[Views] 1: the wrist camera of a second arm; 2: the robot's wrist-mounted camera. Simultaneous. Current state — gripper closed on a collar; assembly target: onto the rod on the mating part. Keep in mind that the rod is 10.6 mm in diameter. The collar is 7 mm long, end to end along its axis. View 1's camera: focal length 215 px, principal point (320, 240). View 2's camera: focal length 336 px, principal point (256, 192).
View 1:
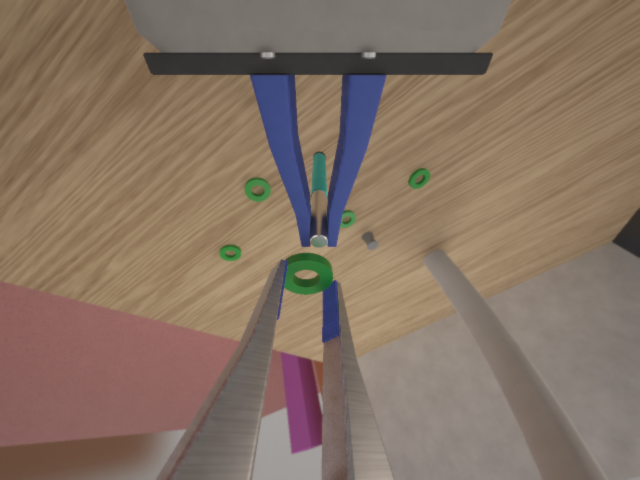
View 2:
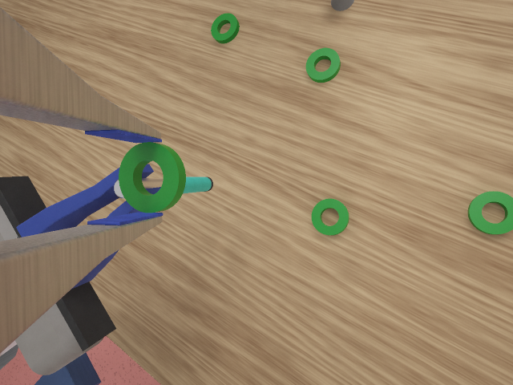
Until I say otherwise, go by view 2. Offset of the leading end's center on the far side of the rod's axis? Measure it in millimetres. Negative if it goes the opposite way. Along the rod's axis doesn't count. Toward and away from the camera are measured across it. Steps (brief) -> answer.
View 2: leading end at (156, 177), rod at (121, 188)
View 1: leading end at (306, 270), rod at (318, 242)
Let g be the gap along the axis, d the offset away from view 2's camera, and s the offset downward in view 2
s ≈ -4.8 mm
In view 2 it looks -15.9 mm out along the axis: 0.59 g + 0.81 d + 0.02 s = -15.9
In view 1 it looks 18.1 mm out along the axis: 0.71 g - 0.59 d - 0.37 s = 18.1
Solving: g = 4.2 mm, d = -22.6 mm
Answer: -22.6
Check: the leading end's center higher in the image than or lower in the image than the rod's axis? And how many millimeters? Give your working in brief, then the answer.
Leading end at (156, 177), rod at (121, 188)
Gap along the axis ≈ 4.1 mm
Pushed straight on, it lands at (160, 177)
Its miss has a component of 9.5 px up in the image
Scale that way ≈ 1.97 px/mm
Offset = 9.5 / 1.97 = 4.8 mm
Answer: Higher, 4.8 mm
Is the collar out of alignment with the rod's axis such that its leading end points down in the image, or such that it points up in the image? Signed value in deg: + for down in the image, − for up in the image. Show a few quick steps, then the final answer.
Leading end at (156, 177)
10 mm back along its center line: (143, 177)
If it were straight, that would be at (144, 177)
The difference has a component of 0.1 px up in the image
At about 2.18 px/mm, that's 0.1 / 2.18 = 0.0 mm
Its rear end leans asin(0.0 / 10) = 0° that way
Answer: 0
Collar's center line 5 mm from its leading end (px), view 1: (306, 276)
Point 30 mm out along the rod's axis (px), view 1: (318, 286)
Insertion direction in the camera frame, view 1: [0.00, -0.71, 0.71]
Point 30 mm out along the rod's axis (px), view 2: (77, 190)
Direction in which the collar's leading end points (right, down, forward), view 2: [0.31, -0.04, 0.95]
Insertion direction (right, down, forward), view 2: [0.24, -0.04, 0.97]
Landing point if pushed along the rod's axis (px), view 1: (306, 265)
